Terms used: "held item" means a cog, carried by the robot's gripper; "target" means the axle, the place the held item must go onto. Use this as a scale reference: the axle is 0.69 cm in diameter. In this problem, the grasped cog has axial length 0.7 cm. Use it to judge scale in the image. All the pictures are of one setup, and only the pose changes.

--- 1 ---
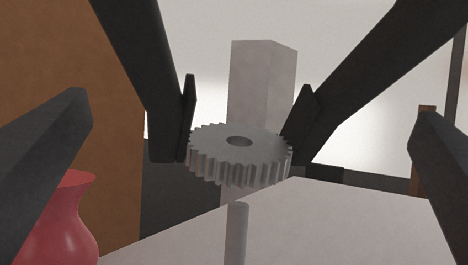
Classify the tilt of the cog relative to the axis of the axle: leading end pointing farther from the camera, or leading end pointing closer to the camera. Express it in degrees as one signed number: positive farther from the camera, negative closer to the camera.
16

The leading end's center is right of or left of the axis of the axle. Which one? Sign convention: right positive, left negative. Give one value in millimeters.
-1.6
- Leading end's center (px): (236, 161)

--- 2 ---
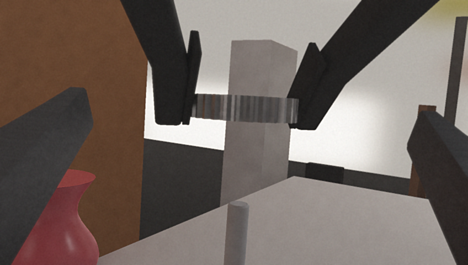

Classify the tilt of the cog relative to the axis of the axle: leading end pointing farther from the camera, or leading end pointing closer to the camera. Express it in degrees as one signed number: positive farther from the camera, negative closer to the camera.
-1

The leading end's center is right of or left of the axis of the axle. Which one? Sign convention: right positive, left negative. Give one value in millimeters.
-0.5
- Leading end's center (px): (243, 119)
